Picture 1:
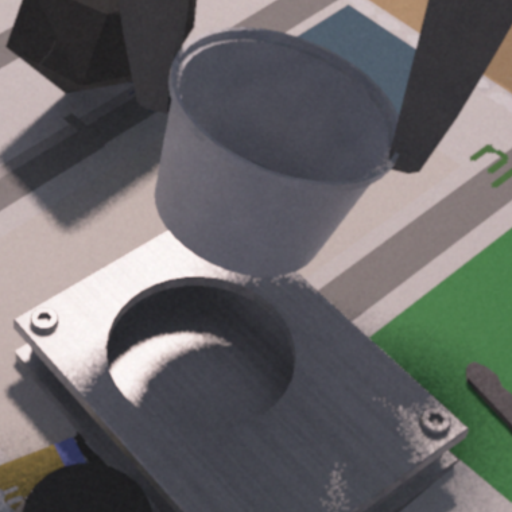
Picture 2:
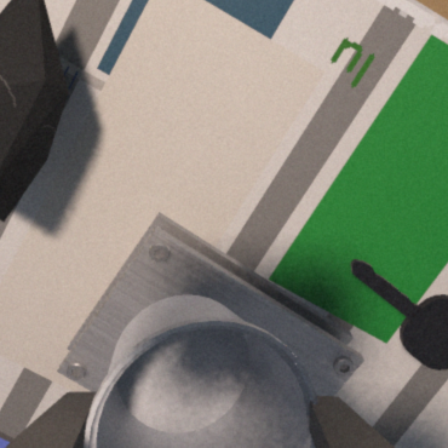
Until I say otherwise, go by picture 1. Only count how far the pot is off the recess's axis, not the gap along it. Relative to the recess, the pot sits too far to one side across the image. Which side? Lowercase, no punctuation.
right
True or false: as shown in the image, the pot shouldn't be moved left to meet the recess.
False
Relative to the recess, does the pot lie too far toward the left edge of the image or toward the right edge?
It lies too far toward the right edge.
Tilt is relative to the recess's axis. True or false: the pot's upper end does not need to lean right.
true
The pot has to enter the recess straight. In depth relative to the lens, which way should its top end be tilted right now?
Toward the lens
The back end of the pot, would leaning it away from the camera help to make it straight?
No
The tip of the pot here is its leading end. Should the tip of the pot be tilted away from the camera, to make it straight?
Yes
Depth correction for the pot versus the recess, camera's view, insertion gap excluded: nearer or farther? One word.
nearer
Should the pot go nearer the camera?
Yes
